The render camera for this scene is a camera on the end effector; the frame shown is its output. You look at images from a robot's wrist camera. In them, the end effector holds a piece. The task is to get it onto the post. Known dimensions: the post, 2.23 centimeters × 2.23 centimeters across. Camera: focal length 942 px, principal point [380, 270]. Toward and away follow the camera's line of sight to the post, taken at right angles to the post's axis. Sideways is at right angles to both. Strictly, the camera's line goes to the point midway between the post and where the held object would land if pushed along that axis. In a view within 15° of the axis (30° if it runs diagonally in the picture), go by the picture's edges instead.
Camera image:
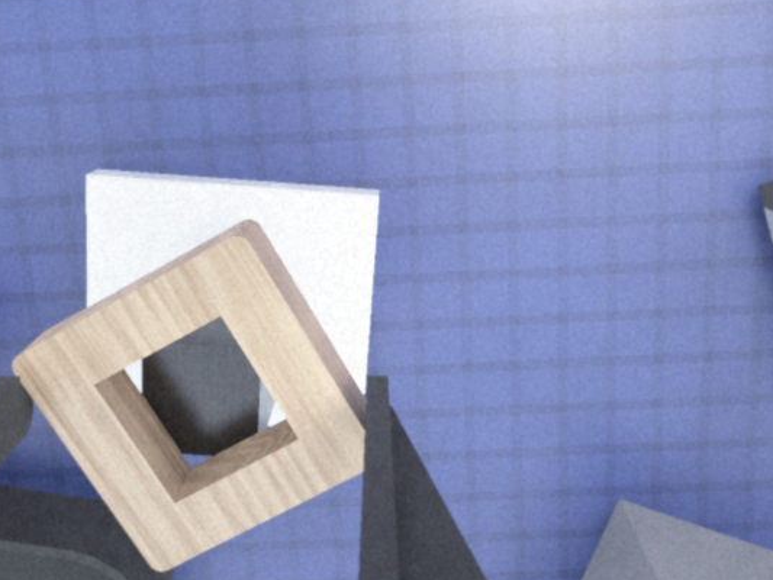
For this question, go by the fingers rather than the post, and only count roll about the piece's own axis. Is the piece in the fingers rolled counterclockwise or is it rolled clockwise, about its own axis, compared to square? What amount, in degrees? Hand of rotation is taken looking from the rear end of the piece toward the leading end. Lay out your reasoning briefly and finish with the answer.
Across its leading end, its midline runs from [143, 275] to [277, 482]
Square in the fingers, that would run from [206, 260] to [218, 496]
So it's rolled about 29° counterclockwise
Final answer: counterclockwise, 29°

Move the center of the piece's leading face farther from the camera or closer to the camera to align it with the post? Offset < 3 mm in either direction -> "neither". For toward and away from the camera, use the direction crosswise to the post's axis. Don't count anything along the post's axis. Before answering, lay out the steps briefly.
Leading end at [212, 382], post at [200, 401]
Gap along the axis ≈ 2.0 mm
Pushed straight on, it lands at [214, 378]
Its miss has a component of 26.5 px closer to the camera
Scale that way ≈ 4.94 px/mm
Offset = 26.5 / 4.94 = 5.4 mm
Final answer: farther

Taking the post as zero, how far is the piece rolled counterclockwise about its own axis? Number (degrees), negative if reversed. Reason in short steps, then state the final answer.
Across its leading end, its midline runs from [143, 275] to [277, 482]
Matched to the post, that would run from [215, 260] to [209, 496]
So it's rolled about 33° counterclockwise
Final answer: 33

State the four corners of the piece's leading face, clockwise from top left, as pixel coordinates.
[36, 335], [254, 213], [384, 428], [174, 535]

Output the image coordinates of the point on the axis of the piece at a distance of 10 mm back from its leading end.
[201, 404]

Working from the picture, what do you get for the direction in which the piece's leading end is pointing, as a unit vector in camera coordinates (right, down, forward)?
[0.02, -0.27, 0.96]

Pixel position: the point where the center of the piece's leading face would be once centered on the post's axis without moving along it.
[198, 405]

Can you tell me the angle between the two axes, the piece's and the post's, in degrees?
1°
